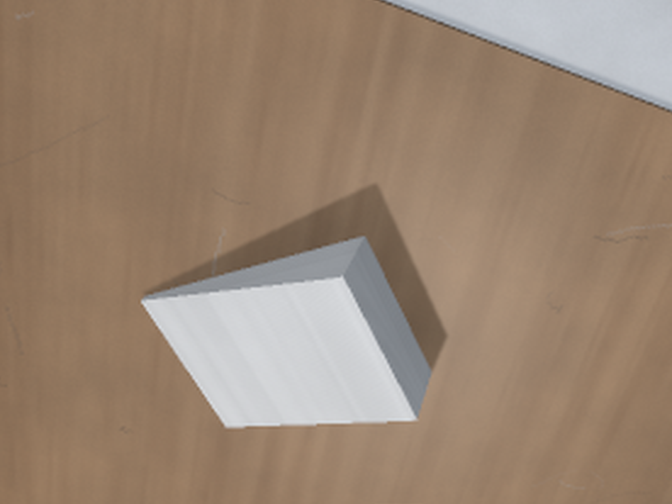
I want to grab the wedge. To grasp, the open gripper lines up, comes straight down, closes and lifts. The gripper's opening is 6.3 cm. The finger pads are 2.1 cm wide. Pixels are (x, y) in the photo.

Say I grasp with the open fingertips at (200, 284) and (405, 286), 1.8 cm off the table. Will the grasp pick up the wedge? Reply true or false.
false
